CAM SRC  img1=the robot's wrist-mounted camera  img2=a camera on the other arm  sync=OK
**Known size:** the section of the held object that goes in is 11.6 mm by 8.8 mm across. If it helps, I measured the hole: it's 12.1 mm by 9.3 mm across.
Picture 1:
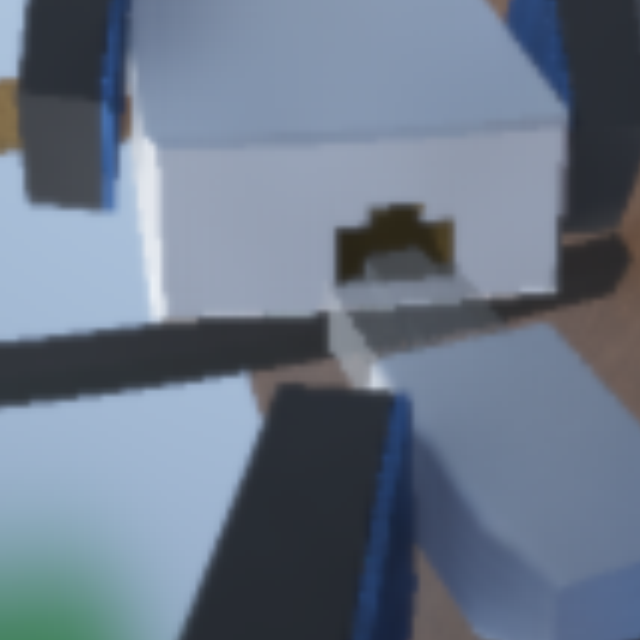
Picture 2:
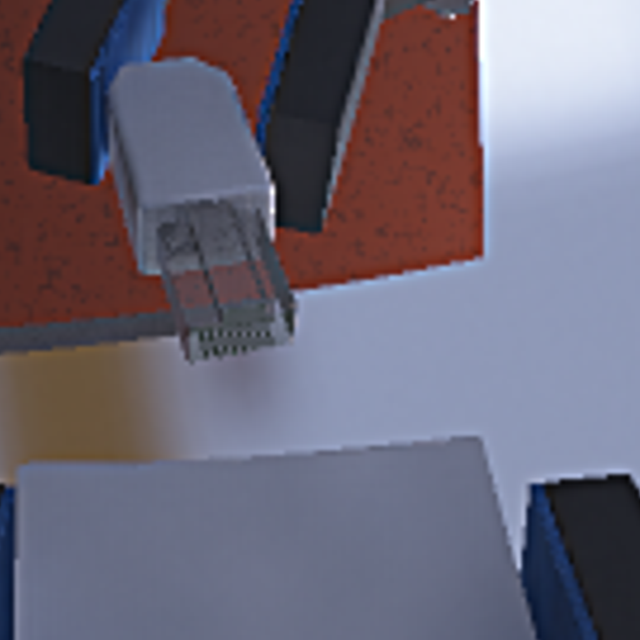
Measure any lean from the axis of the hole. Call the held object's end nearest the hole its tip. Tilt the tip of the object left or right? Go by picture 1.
Right

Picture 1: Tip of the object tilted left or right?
Left

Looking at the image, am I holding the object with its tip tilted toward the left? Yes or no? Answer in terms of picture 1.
Yes

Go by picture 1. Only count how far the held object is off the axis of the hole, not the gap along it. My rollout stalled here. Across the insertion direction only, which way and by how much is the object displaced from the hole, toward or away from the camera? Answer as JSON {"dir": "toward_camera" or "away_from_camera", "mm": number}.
{"dir": "toward_camera", "mm": 7.3}

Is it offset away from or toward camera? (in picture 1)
Toward

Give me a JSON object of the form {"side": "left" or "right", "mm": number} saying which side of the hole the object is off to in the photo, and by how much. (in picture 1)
{"side": "left", "mm": 2.2}

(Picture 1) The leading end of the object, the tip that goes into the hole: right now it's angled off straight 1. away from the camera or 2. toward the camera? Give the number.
2
